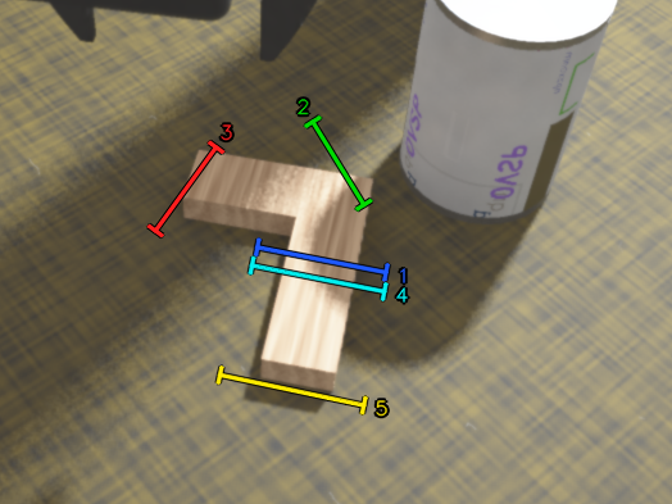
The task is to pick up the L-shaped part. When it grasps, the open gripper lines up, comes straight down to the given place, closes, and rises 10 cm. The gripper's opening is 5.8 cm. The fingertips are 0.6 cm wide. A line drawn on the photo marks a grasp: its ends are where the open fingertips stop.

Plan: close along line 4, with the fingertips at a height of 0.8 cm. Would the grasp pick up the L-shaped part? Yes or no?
Yes
